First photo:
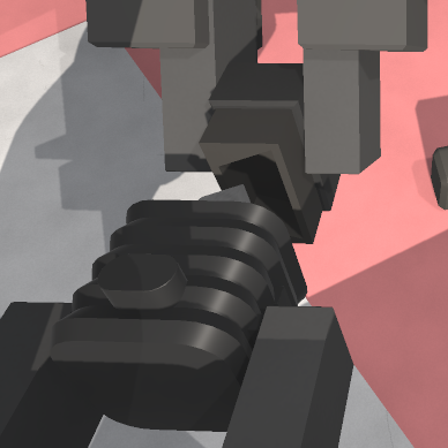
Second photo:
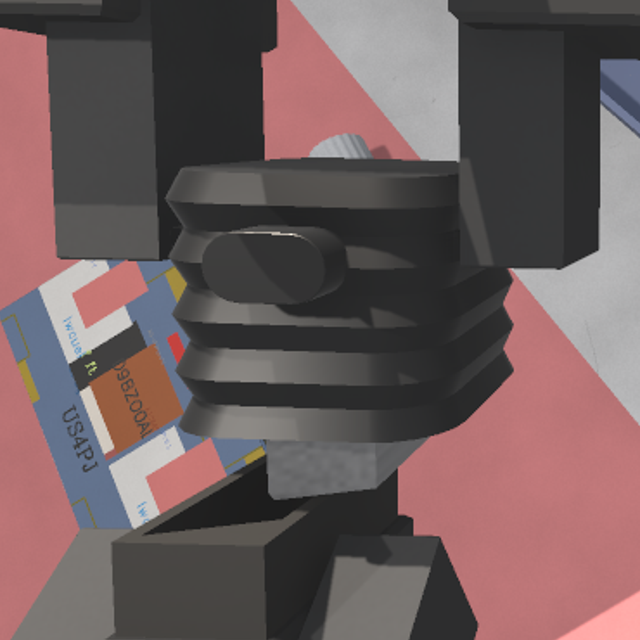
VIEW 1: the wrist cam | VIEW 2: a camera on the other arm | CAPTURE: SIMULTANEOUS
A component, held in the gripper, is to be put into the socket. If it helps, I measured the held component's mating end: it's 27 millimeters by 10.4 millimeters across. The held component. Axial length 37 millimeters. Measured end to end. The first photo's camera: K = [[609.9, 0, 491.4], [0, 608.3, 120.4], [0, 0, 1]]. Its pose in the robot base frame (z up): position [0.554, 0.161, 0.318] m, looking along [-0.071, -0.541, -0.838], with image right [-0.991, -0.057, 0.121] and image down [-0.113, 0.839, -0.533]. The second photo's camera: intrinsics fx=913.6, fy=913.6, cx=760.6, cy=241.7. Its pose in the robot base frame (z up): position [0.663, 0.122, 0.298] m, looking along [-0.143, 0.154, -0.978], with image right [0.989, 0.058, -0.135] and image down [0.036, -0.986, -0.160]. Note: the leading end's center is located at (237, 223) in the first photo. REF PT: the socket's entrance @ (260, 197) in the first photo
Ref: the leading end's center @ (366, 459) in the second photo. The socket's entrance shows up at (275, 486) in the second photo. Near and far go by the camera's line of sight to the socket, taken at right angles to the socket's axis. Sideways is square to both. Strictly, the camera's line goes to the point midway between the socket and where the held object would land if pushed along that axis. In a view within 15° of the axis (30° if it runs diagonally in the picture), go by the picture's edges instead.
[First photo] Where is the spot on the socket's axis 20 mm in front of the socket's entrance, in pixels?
(229, 280)
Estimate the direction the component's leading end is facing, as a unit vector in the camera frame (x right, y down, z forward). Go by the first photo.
[0.03, -0.65, 0.76]
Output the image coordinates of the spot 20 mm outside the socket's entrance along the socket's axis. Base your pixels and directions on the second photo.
(271, 320)
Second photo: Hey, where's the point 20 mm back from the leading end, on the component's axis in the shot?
(362, 305)
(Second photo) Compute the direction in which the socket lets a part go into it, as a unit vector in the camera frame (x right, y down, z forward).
[-0.02, 1.00, 0.08]
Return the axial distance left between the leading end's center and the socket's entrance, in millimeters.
0.8 mm
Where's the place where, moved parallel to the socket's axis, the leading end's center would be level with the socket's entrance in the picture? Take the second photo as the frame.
(366, 465)
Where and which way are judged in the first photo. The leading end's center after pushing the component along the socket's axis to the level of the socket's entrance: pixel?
(238, 221)
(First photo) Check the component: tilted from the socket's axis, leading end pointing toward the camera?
No
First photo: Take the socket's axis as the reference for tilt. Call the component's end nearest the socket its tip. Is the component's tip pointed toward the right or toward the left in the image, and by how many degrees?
Toward the right, 2°
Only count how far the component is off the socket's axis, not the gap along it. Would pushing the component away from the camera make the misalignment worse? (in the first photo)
Yes
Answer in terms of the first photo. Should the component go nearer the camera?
Yes
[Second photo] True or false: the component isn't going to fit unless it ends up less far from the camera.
True
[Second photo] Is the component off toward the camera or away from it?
away
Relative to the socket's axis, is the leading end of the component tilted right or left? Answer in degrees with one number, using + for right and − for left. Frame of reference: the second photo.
1
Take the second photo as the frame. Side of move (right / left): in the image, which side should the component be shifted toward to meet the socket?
Left
